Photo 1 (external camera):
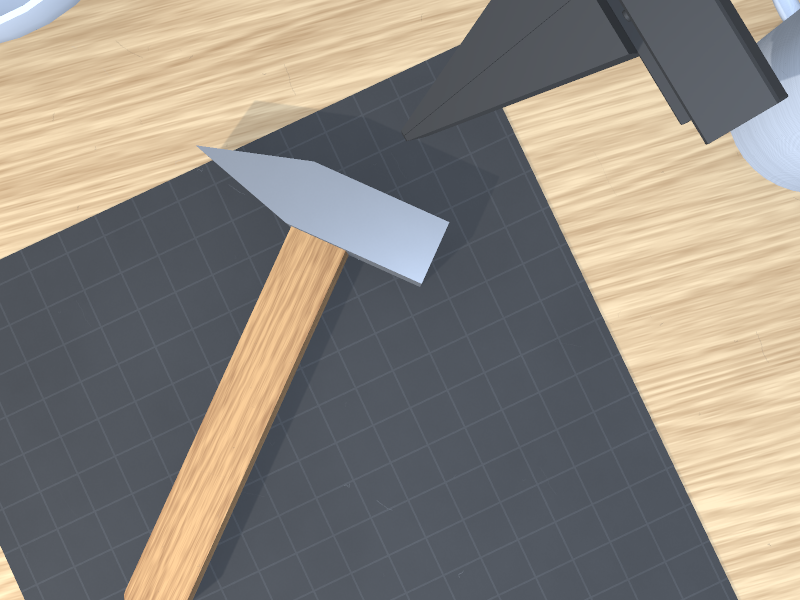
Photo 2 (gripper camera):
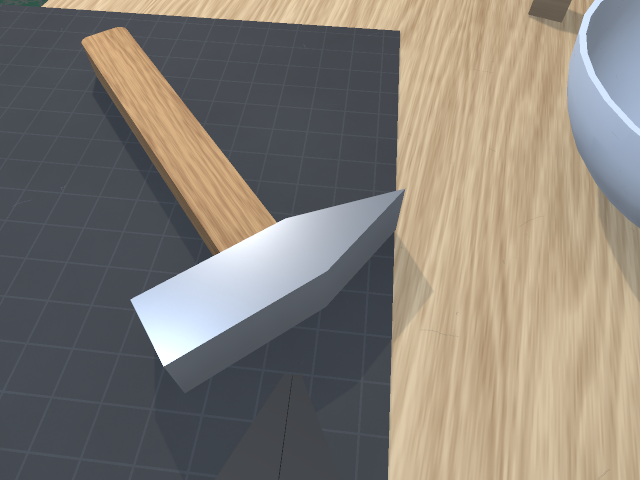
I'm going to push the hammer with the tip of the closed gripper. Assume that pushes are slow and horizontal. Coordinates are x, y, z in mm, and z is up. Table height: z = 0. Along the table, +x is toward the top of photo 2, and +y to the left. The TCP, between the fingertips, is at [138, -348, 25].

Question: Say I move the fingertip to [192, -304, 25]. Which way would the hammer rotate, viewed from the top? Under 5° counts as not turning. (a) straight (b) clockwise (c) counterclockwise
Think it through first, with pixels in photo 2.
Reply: The push goes from [293, 393] to [189, 262].
In photo 2, it goes mostly up.
The center of mass is at [255, 268]. Projected to the push's height, it's at [252, 256].
The push's line passes left of the center of mass.
Pushing up, left of the center of mass, turns it clockwise.
Answer: b

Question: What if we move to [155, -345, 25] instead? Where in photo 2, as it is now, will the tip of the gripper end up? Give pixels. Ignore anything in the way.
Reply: [285, 347]
